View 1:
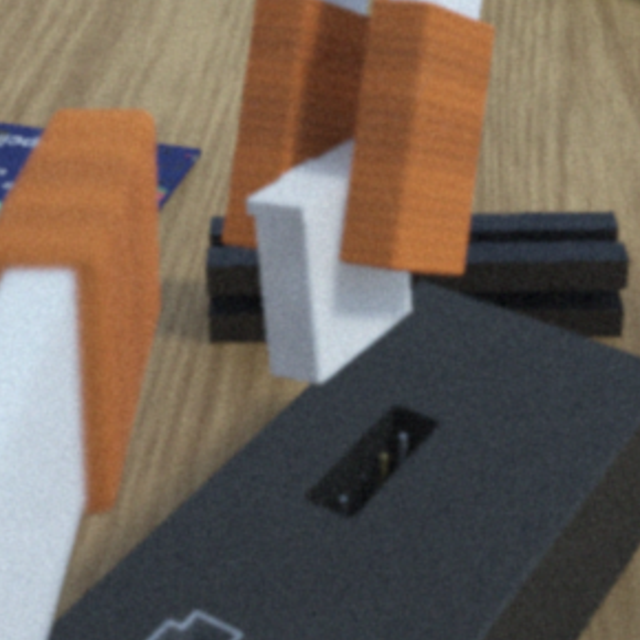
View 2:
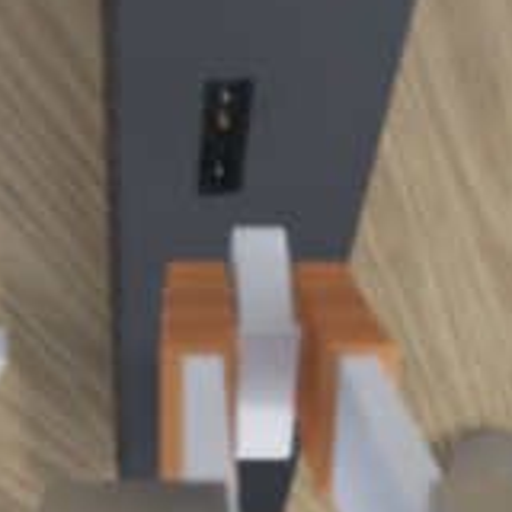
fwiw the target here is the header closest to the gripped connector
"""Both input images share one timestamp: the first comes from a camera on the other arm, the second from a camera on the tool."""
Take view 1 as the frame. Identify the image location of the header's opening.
(374, 459)
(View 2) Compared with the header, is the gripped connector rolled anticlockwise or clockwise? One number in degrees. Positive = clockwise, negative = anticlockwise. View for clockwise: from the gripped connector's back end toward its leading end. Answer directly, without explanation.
-2.5
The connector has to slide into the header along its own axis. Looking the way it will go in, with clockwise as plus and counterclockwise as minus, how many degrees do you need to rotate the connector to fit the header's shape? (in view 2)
+2.5°
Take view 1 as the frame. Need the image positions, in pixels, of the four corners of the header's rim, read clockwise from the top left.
(394, 403), (441, 422), (351, 520), (301, 498)
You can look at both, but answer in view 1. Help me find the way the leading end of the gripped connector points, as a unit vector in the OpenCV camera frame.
[0.07, 0.95, 0.30]
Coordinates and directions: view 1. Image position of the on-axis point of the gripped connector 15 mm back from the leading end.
(336, 245)
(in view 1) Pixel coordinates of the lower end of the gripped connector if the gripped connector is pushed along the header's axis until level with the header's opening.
(344, 496)
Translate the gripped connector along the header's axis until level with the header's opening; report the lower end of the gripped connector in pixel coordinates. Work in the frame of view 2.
(224, 180)
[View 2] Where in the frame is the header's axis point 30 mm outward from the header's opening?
(257, 252)
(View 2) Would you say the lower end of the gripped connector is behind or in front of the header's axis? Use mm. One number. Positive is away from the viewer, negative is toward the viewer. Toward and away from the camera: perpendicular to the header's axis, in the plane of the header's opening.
9.7
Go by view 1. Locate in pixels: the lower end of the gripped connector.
(344, 341)
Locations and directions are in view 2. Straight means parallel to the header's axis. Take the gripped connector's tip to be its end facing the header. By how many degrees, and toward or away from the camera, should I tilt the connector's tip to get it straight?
9.7 degrees, toward the camera.
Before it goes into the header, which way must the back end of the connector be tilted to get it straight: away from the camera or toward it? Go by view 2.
The back end must be tilted 9.7° away from the camera.
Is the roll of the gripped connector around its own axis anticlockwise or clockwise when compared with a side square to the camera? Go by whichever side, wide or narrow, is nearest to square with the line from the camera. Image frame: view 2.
Clockwise
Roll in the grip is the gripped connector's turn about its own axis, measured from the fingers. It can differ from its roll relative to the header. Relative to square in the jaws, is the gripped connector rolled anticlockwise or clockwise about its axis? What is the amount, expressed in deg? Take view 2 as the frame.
Anticlockwise, 1.0 degrees
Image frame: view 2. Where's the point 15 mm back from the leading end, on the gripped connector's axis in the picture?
(260, 348)
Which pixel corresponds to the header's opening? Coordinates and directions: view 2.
(224, 140)
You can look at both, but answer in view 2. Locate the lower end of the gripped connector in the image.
(255, 288)
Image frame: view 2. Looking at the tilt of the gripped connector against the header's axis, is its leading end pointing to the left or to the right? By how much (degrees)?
Right, 7.1 degrees
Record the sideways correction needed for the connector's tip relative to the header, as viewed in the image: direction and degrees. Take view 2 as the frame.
Left, 7.1°
